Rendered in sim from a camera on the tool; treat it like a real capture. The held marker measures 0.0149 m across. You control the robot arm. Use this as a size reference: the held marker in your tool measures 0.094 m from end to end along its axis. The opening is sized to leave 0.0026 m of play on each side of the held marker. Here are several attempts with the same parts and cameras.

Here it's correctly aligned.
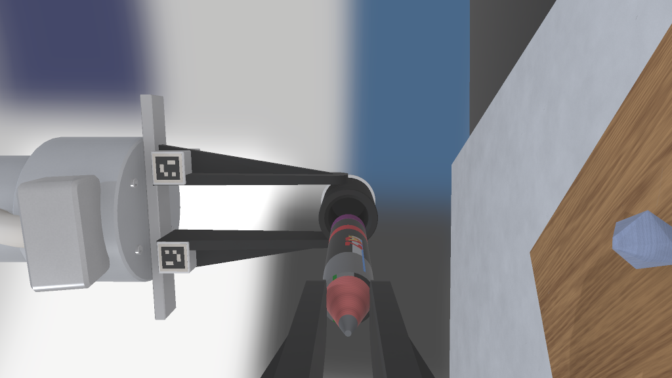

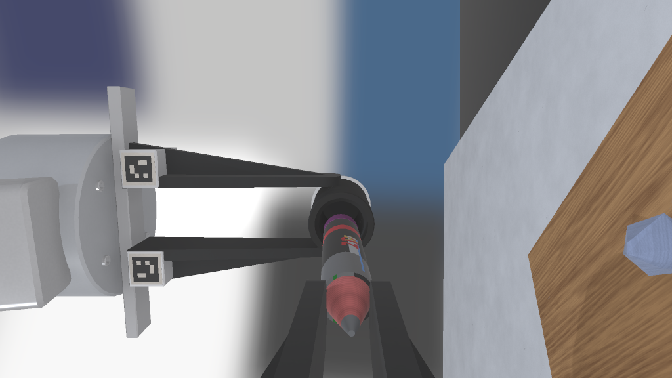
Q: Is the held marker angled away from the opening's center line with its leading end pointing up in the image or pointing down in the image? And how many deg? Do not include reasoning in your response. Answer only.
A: 0°
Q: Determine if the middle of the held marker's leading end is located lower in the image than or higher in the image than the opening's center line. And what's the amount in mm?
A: lower, 2.0 mm
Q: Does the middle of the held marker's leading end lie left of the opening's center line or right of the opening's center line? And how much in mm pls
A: left, 0.3 mm
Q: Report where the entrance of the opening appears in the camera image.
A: (341, 224)
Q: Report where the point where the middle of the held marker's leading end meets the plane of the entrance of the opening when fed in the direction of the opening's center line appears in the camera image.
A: (340, 229)
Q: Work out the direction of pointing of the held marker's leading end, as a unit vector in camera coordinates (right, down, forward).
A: [-0.02, -0.15, 0.99]

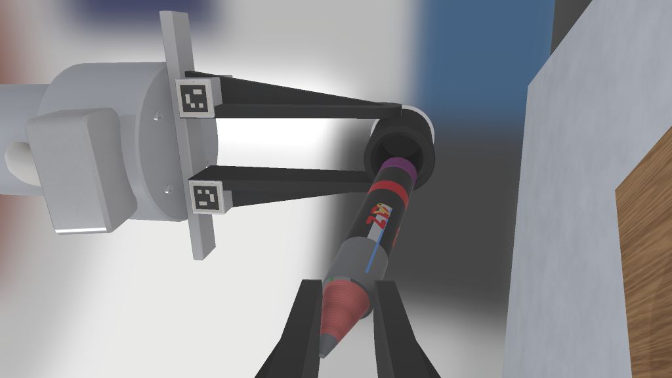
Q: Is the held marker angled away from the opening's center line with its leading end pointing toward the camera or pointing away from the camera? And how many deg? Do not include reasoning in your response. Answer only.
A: toward, 11°
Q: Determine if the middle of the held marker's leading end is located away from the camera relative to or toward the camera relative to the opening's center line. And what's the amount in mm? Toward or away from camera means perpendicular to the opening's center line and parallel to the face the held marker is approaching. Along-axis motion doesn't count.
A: away, 4.3 mm
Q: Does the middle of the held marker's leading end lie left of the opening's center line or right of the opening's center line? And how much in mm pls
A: right, 0.6 mm
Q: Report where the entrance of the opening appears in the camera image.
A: (398, 160)
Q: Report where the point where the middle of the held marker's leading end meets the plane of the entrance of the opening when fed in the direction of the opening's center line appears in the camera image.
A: (399, 170)
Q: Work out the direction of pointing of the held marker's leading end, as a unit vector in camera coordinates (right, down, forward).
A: [0.30, -0.47, 0.83]

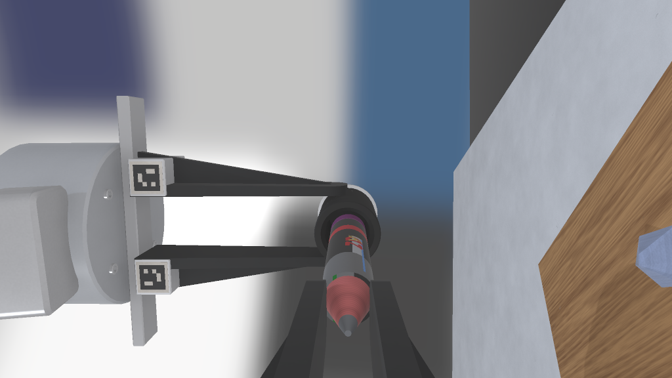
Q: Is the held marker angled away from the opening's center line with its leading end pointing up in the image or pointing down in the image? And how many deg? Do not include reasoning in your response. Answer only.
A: up, 1°
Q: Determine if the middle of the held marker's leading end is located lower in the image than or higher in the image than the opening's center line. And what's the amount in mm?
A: higher, 1.9 mm
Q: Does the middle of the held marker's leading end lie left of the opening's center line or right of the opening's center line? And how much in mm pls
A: right, 0.3 mm
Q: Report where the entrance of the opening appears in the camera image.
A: (347, 234)
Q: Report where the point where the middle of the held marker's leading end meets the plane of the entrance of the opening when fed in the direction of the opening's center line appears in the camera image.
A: (348, 229)
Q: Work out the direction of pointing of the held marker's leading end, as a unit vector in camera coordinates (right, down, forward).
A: [0.03, -0.15, 0.99]

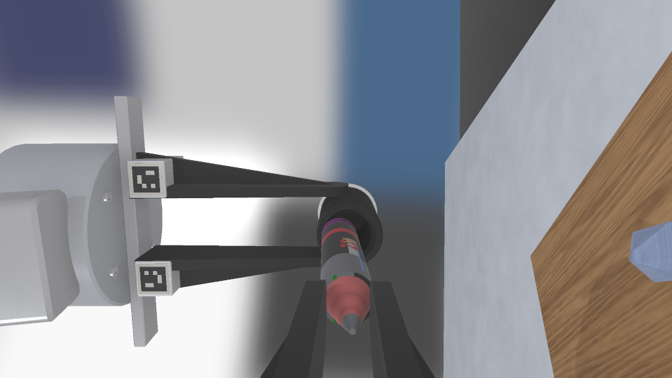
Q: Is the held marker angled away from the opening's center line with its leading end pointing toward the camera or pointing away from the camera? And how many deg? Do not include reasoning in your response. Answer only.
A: away, 2°
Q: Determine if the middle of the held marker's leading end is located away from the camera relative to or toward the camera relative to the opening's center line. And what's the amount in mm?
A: toward, 1.2 mm
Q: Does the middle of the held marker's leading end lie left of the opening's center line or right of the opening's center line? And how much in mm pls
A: left, 4.6 mm
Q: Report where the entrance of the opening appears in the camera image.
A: (349, 235)
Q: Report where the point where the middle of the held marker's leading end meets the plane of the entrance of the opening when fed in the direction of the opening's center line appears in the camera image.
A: (339, 233)
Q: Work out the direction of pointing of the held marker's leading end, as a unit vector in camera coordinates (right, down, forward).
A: [-0.03, -0.13, 0.99]

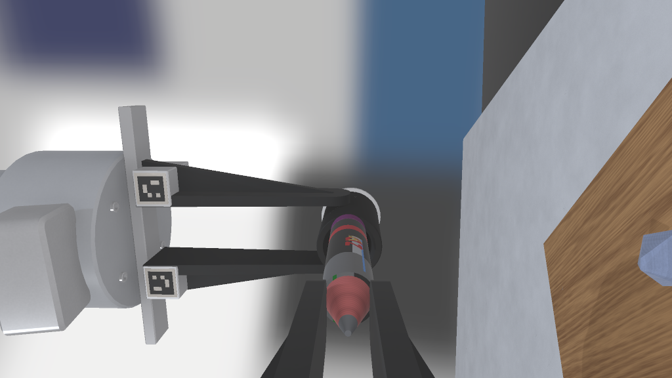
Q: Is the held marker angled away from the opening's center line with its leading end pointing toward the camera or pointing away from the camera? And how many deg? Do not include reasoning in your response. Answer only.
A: away, 5°
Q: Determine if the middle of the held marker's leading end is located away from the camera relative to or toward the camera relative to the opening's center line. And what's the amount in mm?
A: toward, 8.4 mm
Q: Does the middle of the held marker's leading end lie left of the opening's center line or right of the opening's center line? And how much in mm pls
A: left, 0.9 mm
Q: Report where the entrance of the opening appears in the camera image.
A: (349, 246)
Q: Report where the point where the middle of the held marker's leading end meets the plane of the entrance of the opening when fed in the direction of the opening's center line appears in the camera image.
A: (348, 228)
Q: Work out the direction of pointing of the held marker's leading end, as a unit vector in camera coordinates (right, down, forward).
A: [0.03, -0.15, 0.99]

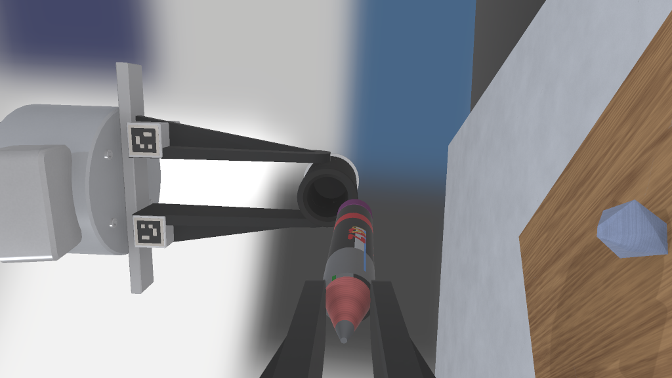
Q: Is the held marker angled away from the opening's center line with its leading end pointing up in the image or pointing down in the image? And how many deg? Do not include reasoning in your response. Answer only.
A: up, 2°
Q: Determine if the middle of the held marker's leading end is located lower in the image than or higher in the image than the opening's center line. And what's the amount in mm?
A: lower, 2.6 mm
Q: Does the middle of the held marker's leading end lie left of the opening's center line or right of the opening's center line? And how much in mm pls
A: right, 12.9 mm
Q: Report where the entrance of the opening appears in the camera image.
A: (327, 198)
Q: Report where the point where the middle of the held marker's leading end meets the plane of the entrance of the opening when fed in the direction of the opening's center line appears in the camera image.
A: (354, 203)
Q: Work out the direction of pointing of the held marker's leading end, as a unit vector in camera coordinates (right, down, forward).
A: [0.07, -0.24, 0.97]

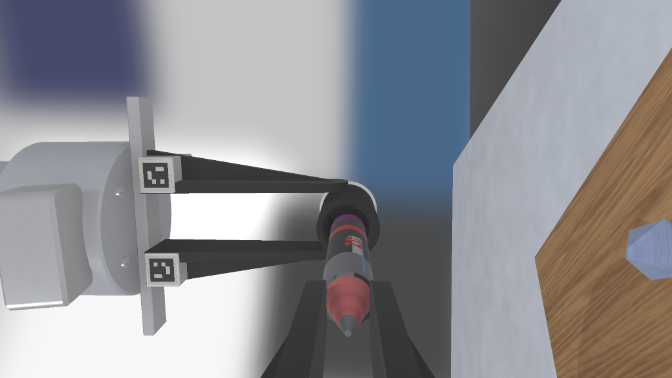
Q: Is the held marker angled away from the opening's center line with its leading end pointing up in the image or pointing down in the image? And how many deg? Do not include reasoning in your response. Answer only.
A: 0°
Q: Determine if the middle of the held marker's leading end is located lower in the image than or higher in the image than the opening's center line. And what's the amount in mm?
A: higher, 2.0 mm
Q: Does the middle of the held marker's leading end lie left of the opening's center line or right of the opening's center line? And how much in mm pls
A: 0.0 mm
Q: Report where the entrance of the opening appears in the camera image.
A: (348, 229)
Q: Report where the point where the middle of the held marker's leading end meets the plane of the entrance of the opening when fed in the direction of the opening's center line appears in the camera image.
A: (348, 224)
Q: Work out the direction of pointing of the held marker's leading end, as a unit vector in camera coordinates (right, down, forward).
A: [0.03, -0.15, 0.99]
